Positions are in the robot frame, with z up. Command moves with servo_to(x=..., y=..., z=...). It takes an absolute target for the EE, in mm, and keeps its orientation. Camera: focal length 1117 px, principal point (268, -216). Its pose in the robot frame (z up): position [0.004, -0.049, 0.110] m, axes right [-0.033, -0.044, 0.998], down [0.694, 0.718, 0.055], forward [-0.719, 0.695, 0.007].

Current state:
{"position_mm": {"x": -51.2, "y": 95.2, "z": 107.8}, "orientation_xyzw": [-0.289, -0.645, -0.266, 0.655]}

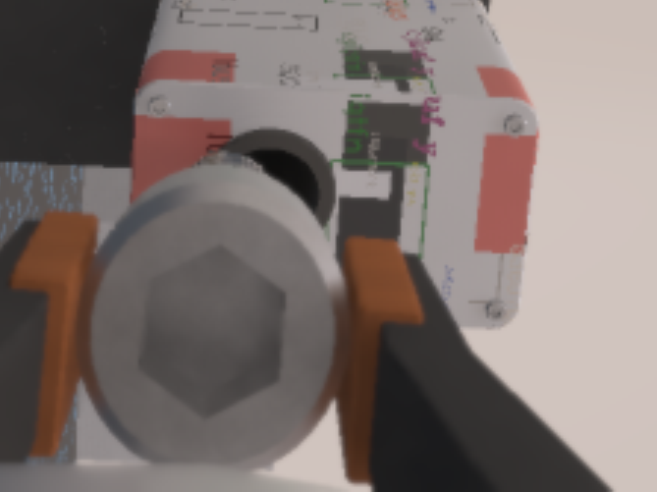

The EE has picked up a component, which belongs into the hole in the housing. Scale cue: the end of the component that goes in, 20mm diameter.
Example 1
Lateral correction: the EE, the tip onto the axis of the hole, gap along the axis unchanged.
servo_to(x=-49.4, y=98.0, z=116.7)
